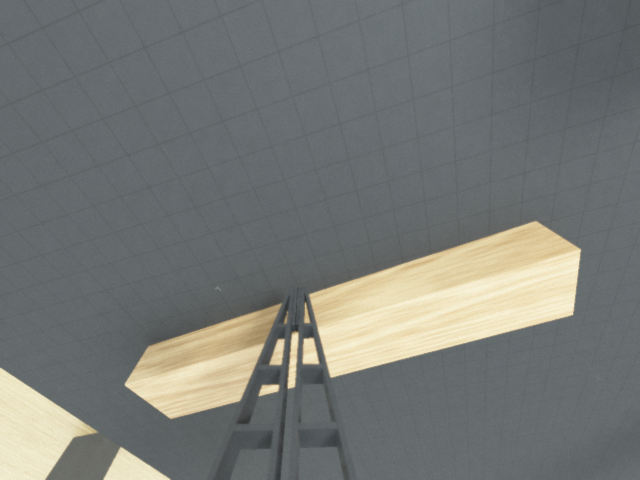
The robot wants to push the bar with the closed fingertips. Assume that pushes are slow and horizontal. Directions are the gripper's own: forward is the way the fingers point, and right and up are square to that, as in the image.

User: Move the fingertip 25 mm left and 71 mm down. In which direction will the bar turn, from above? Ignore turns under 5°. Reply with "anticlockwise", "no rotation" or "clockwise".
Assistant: anticlockwise

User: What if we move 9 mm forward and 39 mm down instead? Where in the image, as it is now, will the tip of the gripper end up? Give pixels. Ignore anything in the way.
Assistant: (302, 331)

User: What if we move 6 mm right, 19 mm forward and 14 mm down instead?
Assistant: (311, 287)

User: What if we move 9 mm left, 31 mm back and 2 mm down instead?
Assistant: (272, 347)
